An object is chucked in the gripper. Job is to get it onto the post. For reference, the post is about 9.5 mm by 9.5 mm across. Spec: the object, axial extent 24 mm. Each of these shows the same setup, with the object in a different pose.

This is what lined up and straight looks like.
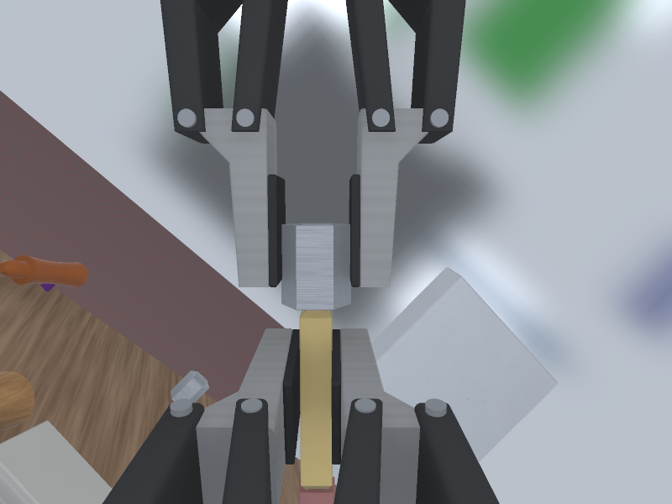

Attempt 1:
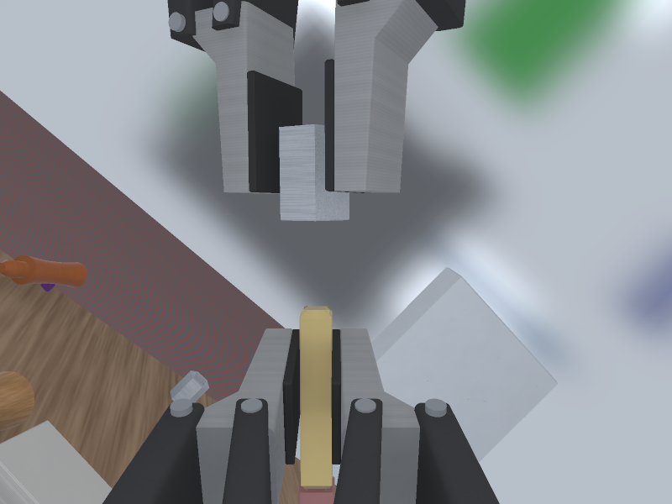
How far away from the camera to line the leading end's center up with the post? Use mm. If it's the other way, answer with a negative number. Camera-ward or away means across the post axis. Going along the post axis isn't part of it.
11.0
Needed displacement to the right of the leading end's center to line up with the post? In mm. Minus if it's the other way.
0.4
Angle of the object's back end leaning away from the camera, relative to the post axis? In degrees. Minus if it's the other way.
-0.6
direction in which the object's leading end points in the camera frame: [0.00, 0.99, 0.10]
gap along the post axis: 26.6 mm

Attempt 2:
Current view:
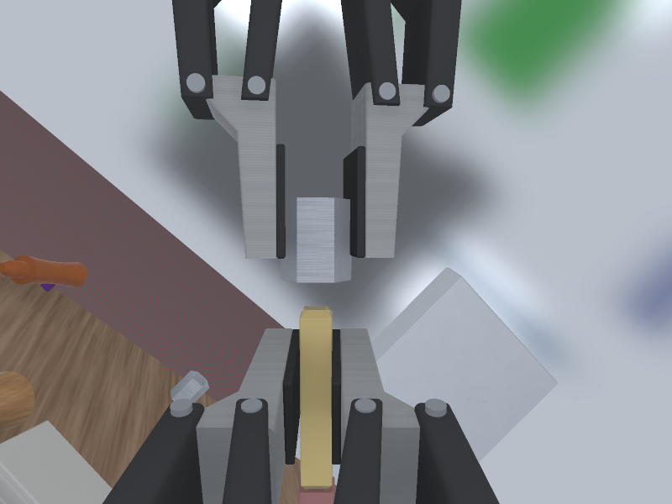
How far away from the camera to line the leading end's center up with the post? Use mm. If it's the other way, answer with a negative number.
0.0
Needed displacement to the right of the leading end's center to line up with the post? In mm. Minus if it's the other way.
0.0
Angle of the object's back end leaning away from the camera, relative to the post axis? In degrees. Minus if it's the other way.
2.7
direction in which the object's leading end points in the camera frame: [0.00, 1.00, 0.05]
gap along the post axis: 8.4 mm

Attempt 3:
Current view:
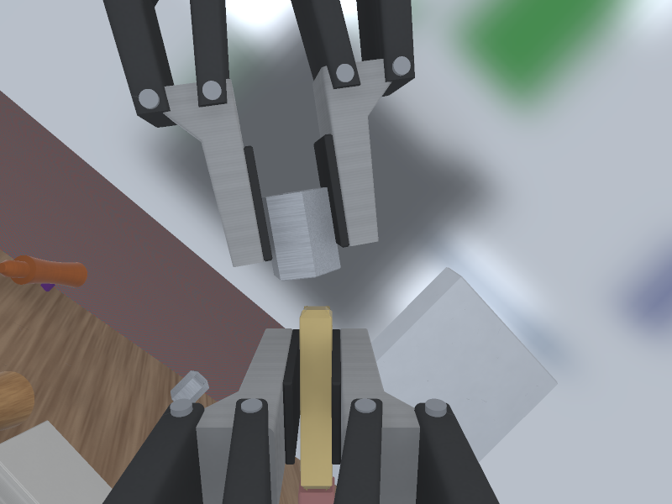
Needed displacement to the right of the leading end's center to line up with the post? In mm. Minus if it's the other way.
2.7
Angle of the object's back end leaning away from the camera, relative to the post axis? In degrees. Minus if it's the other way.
-2.9
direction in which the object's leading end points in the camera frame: [0.15, 0.98, 0.15]
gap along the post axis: 10.7 mm

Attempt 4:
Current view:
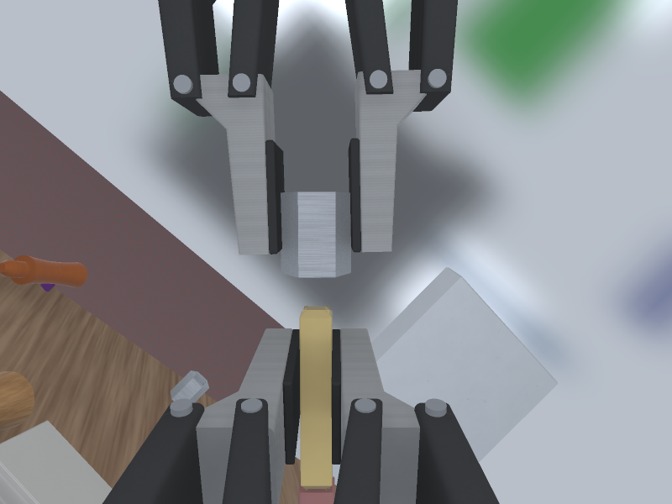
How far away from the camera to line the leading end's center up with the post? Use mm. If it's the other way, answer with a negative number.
-0.2
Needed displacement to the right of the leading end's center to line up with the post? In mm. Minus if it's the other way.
0.0
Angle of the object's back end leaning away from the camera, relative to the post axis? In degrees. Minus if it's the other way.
0.0
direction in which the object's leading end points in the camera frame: [0.00, 1.00, 0.09]
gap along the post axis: 10.3 mm

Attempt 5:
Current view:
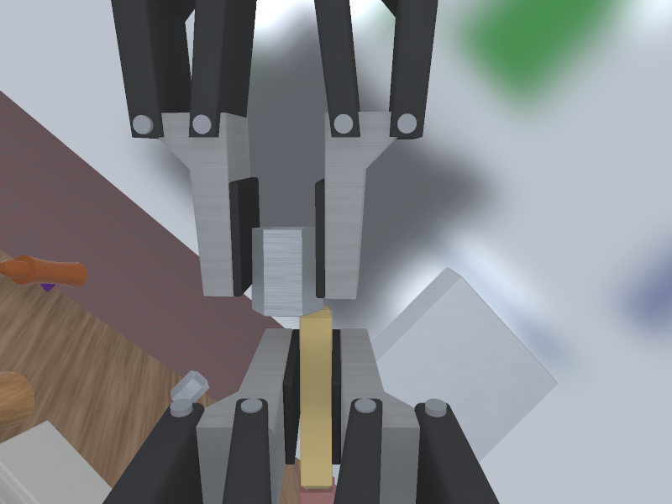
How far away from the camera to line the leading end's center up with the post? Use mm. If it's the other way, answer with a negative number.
2.8
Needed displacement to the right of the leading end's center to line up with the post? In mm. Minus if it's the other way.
8.5
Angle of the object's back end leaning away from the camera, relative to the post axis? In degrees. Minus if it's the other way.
0.0
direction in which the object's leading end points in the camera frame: [0.00, 1.00, 0.09]
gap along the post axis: 0.1 mm

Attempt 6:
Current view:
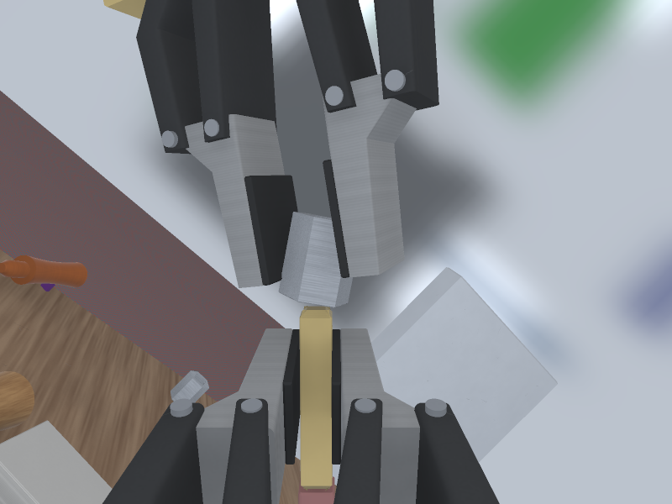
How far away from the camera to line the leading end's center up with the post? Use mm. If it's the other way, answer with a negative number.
2.1
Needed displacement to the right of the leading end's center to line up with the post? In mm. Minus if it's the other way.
0.9
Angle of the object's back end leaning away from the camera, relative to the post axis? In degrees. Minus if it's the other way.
-0.8
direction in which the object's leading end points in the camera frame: [-0.19, 0.98, 0.10]
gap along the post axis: 3.4 mm

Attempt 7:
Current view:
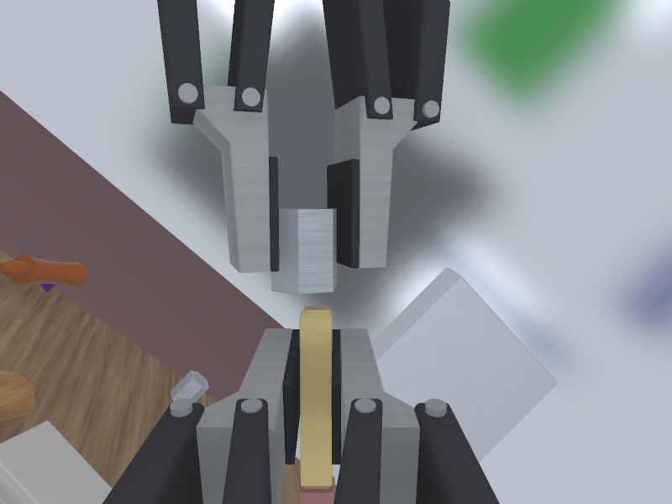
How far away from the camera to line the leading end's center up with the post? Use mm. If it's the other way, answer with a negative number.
-1.5
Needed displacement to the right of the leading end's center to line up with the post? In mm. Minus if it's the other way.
3.3
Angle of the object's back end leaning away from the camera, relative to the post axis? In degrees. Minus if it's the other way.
0.0
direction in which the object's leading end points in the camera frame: [0.00, 1.00, 0.09]
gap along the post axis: 5.6 mm
